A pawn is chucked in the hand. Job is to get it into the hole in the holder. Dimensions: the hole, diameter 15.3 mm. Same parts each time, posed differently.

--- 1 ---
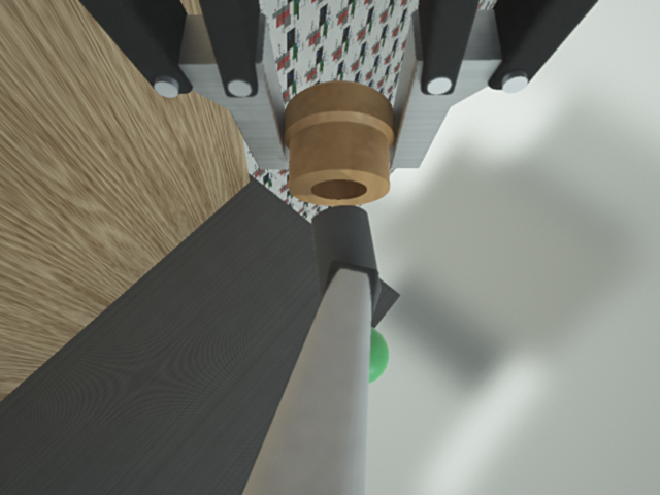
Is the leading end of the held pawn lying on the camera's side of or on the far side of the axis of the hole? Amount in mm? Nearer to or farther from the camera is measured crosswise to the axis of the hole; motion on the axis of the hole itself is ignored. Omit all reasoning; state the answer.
Camera's side, 2 mm
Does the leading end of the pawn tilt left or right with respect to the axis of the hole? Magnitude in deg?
Left, 7.4°
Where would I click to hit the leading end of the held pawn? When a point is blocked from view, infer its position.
(339, 218)
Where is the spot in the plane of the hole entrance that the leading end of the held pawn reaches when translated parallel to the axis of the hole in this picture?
(339, 188)

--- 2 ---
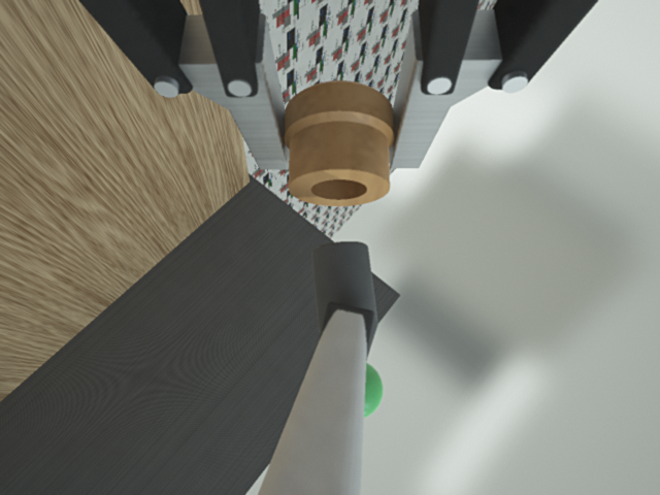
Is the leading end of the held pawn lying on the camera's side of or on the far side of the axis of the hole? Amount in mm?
0 mm
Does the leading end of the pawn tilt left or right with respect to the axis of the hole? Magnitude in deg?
Left, 5.9°
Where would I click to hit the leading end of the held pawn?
(339, 248)
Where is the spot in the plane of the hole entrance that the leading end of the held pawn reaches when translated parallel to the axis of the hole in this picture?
(339, 190)

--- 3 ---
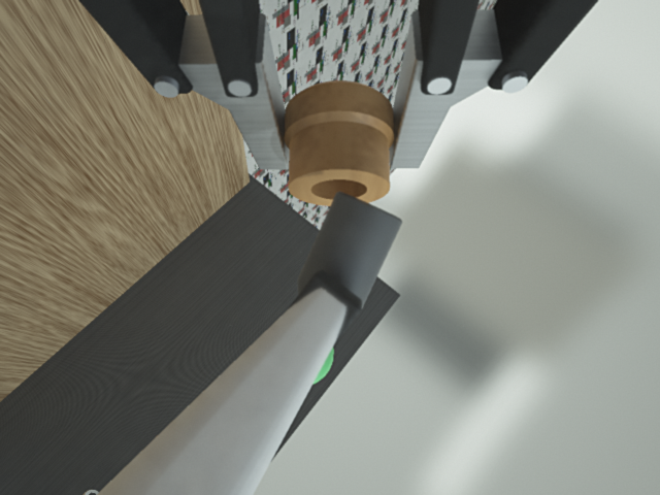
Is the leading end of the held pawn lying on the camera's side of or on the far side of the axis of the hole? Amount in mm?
Camera's side, 22 mm
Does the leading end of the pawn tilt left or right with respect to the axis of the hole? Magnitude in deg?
Right, 25.2°
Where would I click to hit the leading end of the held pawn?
(370, 205)
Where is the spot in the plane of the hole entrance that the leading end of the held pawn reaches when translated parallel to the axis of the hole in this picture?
(369, 152)

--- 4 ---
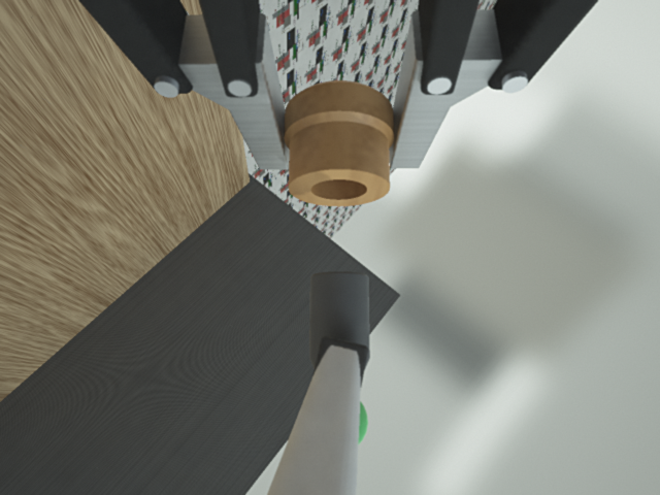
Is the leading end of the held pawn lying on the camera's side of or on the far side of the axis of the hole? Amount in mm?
0 mm
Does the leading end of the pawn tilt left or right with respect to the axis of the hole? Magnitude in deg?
0.0°
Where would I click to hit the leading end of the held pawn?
(339, 275)
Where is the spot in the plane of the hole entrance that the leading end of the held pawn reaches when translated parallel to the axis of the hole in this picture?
(339, 190)
